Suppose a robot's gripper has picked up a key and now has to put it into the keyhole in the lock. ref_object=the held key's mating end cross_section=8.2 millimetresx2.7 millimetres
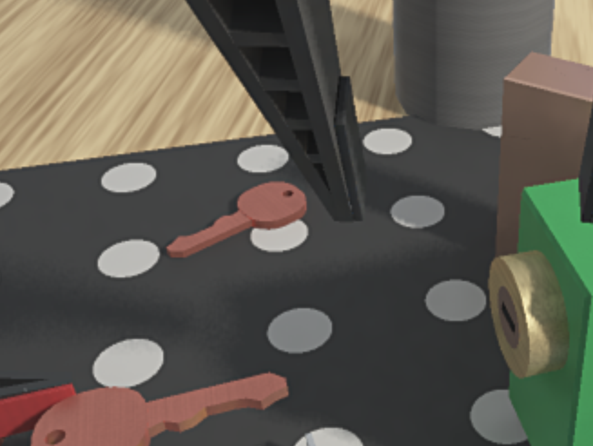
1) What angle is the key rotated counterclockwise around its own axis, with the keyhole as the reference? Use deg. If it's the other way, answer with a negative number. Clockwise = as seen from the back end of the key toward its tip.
2

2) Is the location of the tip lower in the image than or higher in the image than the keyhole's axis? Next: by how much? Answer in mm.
lower, 4.8 mm

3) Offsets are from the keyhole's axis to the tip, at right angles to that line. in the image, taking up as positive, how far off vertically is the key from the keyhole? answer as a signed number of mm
-4.8 mm

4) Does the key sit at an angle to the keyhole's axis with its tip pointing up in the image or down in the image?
up

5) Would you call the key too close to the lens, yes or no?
No

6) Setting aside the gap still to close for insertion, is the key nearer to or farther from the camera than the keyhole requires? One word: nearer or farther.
farther
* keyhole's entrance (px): (508, 317)
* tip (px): (286, 386)
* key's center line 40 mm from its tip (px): (92, 434)
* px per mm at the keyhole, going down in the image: 4.5
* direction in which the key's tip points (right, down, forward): [0.95, -0.19, 0.26]
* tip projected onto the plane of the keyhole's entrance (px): (501, 340)
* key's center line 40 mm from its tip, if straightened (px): (90, 428)
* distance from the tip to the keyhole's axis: 11.2 mm
